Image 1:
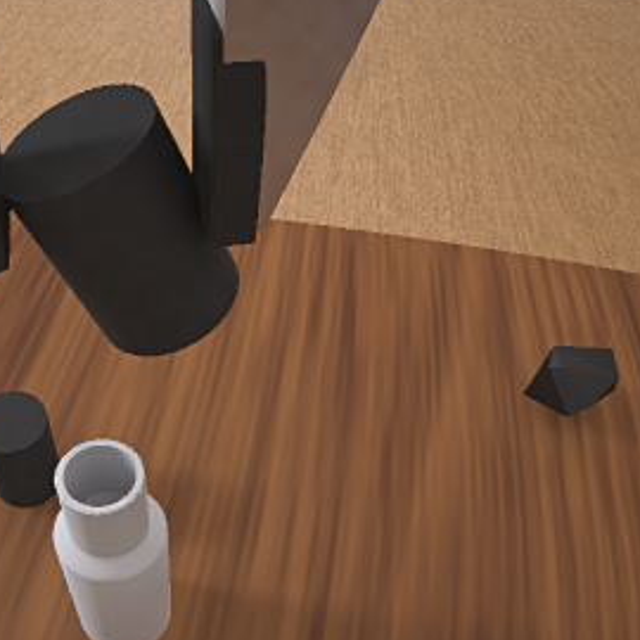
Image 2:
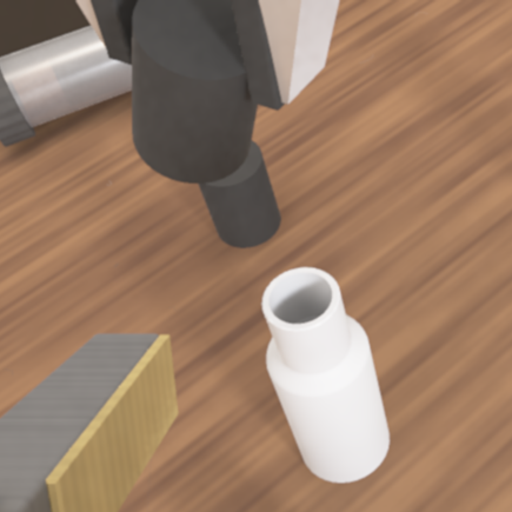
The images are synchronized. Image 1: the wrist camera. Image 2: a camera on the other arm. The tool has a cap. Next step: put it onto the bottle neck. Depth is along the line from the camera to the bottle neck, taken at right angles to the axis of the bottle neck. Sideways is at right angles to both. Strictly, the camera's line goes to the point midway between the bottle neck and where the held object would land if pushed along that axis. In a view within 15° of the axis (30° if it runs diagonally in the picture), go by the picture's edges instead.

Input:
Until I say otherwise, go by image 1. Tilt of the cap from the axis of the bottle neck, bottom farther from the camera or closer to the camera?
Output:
Farther

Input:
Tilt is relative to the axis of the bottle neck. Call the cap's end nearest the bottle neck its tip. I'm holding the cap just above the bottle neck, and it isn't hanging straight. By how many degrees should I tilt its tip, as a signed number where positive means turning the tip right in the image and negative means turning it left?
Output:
-21°

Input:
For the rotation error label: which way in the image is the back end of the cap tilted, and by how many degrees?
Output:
Left, 21°
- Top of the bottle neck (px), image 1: (99, 475)
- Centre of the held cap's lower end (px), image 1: (169, 296)
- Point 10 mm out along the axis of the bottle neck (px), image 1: (93, 444)
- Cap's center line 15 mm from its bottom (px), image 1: (125, 224)
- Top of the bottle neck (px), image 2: (300, 297)
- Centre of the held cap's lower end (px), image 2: (192, 136)
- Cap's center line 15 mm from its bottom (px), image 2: (197, 85)
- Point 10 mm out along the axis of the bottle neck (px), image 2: (292, 270)
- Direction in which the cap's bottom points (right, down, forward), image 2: [-0.29, 0.46, 0.84]
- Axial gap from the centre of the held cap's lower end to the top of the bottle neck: 44 mm
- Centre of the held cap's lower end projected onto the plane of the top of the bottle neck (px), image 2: (245, 277)
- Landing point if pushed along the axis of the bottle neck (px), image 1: (175, 466)

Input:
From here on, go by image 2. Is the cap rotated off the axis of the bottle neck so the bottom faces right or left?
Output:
Left

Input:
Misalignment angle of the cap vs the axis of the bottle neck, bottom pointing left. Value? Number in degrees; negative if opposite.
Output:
+15

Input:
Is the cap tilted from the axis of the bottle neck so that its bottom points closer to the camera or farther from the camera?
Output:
Farther
